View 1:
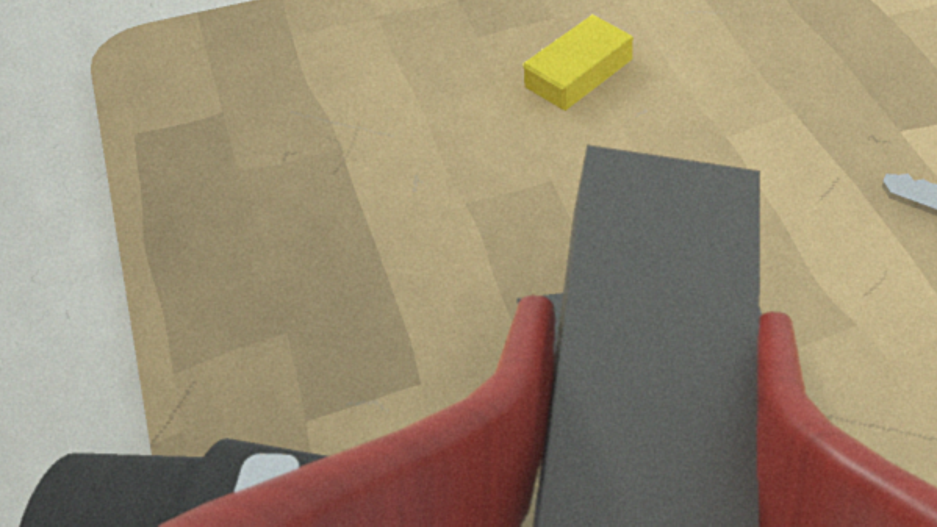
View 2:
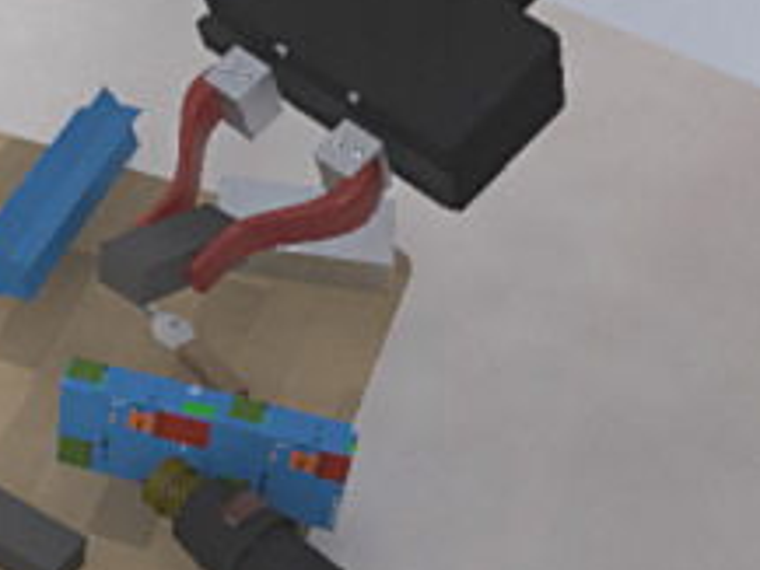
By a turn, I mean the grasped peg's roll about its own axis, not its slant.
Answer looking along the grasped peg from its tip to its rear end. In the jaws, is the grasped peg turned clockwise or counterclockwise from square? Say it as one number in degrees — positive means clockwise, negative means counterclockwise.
-7
